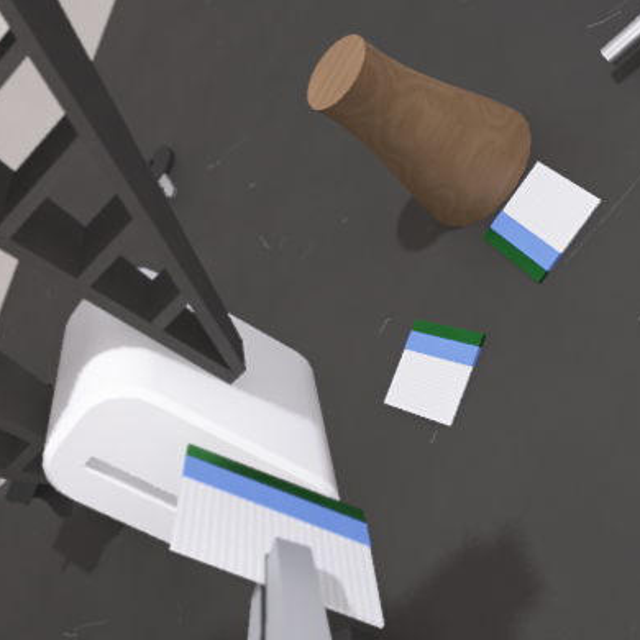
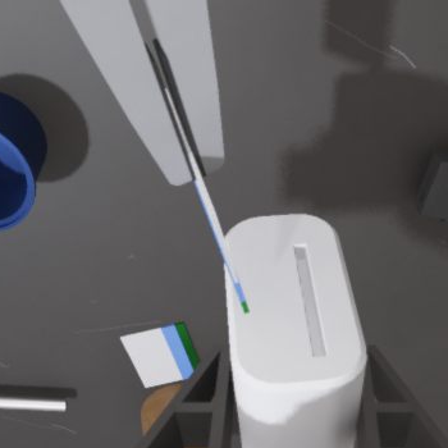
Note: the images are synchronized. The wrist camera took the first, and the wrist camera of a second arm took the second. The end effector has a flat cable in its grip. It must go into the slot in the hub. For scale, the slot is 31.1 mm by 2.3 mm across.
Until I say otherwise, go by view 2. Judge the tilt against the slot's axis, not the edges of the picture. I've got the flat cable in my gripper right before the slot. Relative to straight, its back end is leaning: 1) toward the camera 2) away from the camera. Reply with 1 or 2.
1
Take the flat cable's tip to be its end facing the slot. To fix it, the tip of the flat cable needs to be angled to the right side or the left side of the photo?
It needs to be angled to the left side.
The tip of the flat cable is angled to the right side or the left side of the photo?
It is angled to the right side.
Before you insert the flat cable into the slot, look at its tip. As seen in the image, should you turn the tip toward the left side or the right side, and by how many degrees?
The left side, 7 degrees
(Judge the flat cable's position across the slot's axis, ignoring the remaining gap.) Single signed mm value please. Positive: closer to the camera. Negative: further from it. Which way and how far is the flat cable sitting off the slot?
-8.0
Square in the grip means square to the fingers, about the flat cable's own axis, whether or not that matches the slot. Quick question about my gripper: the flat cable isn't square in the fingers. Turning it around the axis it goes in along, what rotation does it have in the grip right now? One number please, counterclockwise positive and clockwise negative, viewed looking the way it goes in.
-4°
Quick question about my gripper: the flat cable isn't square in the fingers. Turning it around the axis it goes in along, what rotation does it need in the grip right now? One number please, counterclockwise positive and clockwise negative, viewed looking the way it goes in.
4°
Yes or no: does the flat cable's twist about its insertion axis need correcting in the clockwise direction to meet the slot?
Yes
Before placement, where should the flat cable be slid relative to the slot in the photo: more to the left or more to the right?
It should be slid more to the right.
